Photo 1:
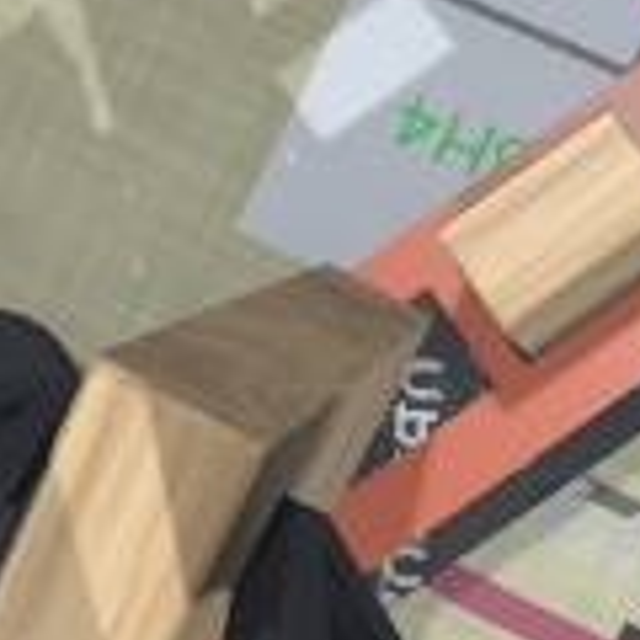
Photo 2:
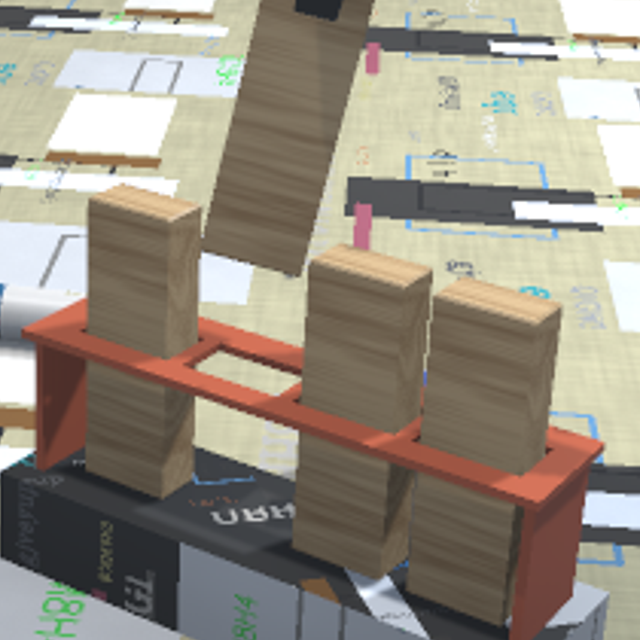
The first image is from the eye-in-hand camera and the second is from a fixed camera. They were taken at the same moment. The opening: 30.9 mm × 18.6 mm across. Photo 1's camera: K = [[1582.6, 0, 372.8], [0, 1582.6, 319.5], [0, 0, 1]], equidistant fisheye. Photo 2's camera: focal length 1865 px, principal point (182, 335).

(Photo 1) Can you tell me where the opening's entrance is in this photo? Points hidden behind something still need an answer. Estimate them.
(379, 393)
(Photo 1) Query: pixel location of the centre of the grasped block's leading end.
(334, 382)
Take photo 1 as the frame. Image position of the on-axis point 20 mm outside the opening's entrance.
(355, 387)
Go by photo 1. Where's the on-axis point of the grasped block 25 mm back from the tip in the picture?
(289, 416)
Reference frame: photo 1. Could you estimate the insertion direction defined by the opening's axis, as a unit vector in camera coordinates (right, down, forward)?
[0.18, 0.09, 0.98]
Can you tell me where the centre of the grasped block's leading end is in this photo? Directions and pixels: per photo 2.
(252, 256)
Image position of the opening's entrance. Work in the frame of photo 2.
(247, 369)
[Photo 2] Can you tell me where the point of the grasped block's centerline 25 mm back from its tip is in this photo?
(275, 168)
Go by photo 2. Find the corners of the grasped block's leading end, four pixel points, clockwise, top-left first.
(208, 236), (302, 261), (297, 277), (201, 251)
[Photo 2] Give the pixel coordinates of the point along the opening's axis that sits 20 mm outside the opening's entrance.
(250, 302)
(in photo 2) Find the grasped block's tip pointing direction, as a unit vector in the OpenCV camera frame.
[-0.22, 0.91, 0.35]
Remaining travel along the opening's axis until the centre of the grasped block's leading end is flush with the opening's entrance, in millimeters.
33 mm
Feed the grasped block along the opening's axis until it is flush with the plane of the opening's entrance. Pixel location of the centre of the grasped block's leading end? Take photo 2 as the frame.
(247, 369)
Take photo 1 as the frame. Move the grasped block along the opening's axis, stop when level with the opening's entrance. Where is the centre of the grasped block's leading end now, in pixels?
(378, 393)
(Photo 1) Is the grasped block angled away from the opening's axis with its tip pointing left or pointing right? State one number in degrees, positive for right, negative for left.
+1
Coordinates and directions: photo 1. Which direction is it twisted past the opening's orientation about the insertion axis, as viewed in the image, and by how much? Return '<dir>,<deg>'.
counterclockwise,27
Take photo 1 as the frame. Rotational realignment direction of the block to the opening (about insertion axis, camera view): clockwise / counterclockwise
clockwise
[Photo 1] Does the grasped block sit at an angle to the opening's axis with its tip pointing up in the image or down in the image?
Up
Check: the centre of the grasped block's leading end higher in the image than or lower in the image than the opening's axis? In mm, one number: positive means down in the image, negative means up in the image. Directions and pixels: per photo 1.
0
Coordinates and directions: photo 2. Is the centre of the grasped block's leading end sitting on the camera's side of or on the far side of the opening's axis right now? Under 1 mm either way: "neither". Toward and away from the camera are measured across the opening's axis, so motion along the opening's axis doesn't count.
neither
